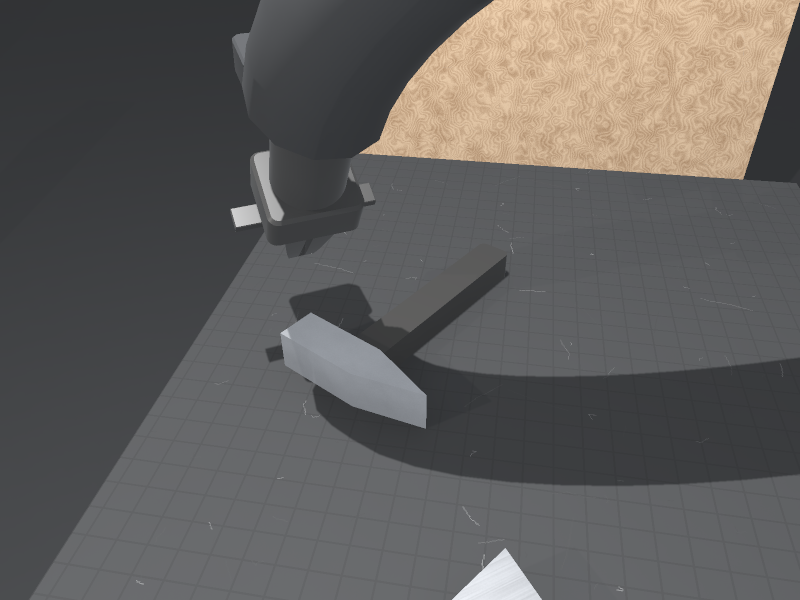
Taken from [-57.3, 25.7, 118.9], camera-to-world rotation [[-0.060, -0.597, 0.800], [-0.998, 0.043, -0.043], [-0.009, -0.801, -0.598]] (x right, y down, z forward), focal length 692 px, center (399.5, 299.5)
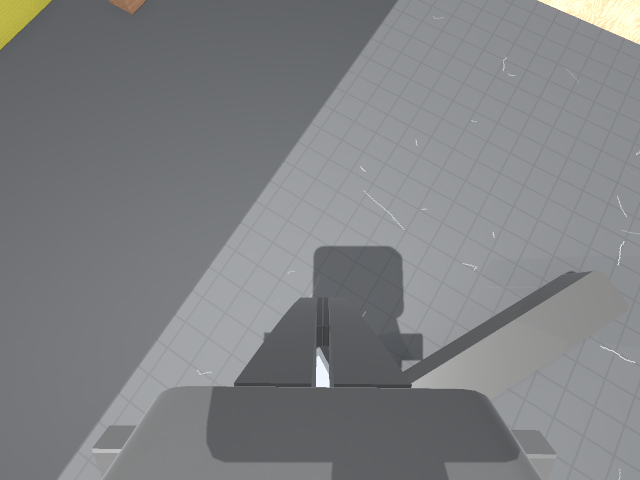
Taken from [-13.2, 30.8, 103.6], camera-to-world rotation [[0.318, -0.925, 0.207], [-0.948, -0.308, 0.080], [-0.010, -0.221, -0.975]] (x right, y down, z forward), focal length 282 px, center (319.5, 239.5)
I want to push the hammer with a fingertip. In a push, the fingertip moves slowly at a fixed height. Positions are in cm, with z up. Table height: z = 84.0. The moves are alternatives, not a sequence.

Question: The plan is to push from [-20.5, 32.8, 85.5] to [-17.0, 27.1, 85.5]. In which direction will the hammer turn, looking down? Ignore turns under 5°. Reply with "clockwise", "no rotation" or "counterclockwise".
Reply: clockwise

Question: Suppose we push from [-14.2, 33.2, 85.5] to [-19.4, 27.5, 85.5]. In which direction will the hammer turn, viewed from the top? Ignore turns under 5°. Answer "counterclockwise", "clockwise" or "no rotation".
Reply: no rotation
